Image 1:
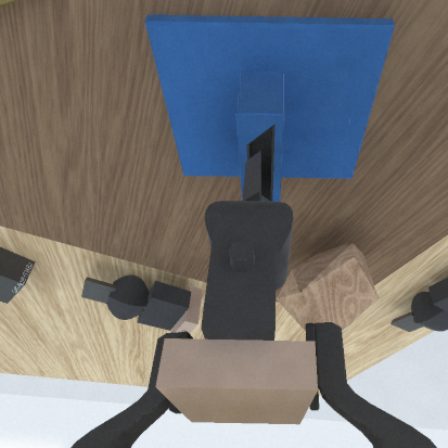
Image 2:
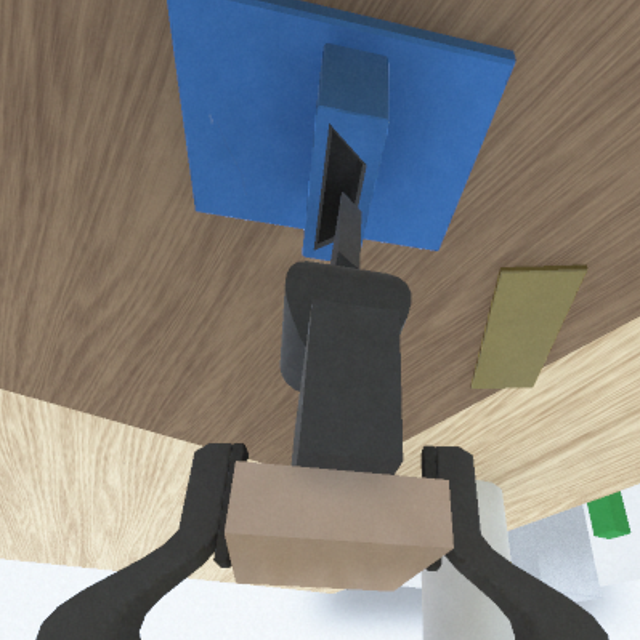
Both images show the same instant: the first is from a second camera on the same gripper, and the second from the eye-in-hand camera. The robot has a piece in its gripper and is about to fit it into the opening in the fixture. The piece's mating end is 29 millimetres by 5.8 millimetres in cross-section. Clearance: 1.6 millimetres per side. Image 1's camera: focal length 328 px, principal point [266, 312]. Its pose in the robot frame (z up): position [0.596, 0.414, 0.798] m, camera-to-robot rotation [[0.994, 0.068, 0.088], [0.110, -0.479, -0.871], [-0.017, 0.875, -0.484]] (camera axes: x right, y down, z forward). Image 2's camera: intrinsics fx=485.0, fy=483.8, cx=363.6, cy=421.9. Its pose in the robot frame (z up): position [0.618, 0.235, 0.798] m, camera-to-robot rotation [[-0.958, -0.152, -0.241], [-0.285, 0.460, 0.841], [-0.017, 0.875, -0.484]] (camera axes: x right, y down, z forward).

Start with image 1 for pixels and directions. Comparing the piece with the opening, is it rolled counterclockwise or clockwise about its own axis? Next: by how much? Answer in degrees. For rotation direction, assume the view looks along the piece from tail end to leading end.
0.1° clockwise

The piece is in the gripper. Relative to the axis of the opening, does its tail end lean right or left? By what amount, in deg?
0.0°

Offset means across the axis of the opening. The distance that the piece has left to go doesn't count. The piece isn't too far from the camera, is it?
No, it isn't.

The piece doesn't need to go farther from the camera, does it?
Yes, it does.

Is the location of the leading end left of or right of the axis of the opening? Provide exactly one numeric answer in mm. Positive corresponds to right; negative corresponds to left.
-2.4

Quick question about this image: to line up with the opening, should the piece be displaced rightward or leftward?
It should be displaced rightward.
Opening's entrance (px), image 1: [260, 169]
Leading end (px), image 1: [254, 182]
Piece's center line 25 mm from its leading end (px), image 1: [251, 229]
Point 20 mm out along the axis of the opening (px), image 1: [259, 203]
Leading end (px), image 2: [344, 237]
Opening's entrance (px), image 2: [339, 198]
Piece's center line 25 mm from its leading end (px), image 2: [341, 307]
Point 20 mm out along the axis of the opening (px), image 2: [336, 249]
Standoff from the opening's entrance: 11.6 mm
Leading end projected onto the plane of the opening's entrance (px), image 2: [346, 209]
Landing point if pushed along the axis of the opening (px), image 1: [255, 163]

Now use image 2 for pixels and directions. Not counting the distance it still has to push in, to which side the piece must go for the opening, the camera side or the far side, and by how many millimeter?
To the camera side, 3.4 mm.

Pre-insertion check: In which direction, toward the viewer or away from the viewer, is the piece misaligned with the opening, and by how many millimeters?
Away from the viewer, 3.4 mm
